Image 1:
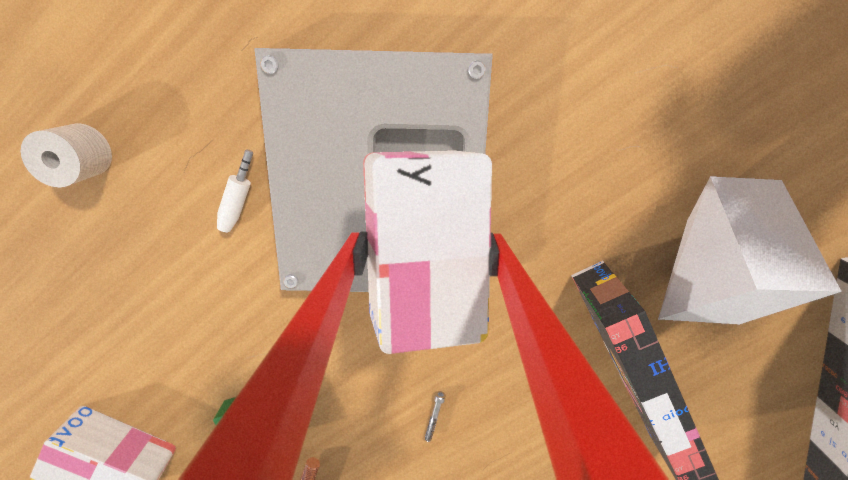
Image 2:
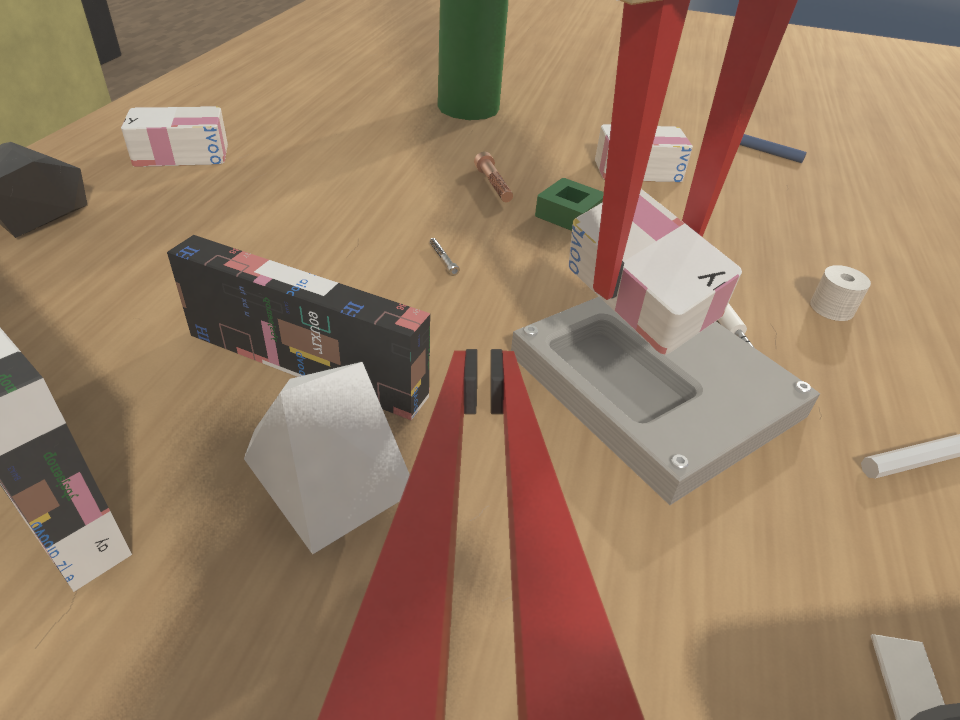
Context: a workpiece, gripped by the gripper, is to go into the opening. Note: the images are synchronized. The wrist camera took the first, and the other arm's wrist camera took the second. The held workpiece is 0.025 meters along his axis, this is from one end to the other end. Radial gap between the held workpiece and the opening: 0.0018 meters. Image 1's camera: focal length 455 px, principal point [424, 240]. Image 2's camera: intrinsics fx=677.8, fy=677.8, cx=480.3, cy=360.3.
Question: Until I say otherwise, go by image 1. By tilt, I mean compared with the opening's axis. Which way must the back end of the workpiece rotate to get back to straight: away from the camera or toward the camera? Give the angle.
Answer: Away from the camera, 10°
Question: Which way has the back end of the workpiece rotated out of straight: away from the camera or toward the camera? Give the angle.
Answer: Toward the camera, 10°
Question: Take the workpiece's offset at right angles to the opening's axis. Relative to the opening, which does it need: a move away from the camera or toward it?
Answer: away
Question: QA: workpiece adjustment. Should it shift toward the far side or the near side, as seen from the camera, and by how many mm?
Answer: Far side, 0.9 mm
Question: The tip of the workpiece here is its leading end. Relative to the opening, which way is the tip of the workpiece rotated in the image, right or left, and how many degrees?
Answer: Left, 13 degrees
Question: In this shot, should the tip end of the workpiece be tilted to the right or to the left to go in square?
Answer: It should be tilted to the right.
